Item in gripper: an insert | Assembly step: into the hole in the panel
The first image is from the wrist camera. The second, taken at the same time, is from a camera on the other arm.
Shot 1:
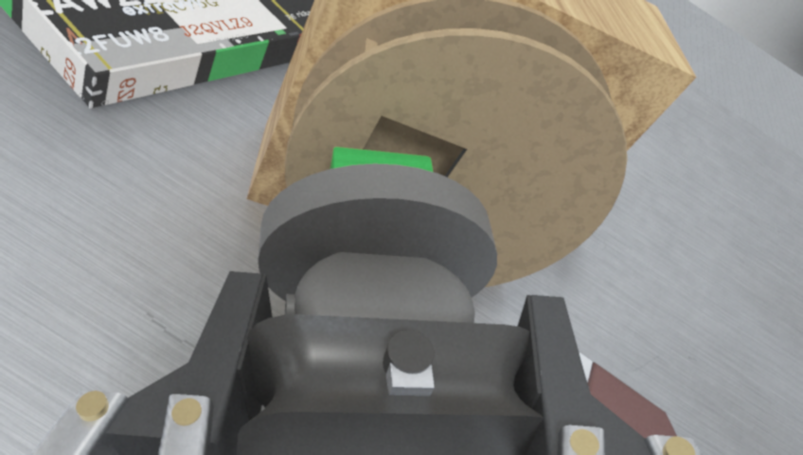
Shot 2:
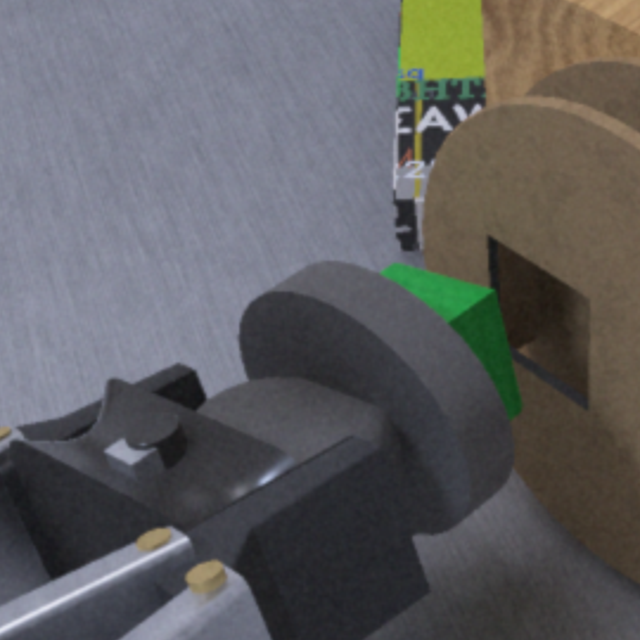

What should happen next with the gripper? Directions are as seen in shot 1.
Tilt the insert's tail end 5° left and 2° to the near side, pivoting on its tip. Turn it 13° clockwise, as seen from its tail end. Move the insert 8 mm right and 2 mm to the far side. Then guide it straight in.
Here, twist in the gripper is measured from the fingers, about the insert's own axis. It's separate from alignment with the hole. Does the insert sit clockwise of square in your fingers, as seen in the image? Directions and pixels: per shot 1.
Yes
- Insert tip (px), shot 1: [373, 184]
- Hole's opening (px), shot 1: [404, 165]
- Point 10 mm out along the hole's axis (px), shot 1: [404, 191]
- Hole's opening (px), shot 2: [538, 323]
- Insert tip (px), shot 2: [461, 334]
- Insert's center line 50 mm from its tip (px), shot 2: [234, 498]
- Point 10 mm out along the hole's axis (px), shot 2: [493, 350]
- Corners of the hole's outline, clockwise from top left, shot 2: [486, 233], [589, 298], [589, 412], [492, 345]
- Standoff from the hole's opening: 10 mm
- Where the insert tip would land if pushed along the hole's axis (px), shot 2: [506, 307]
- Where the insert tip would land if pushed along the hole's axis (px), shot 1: [375, 158]
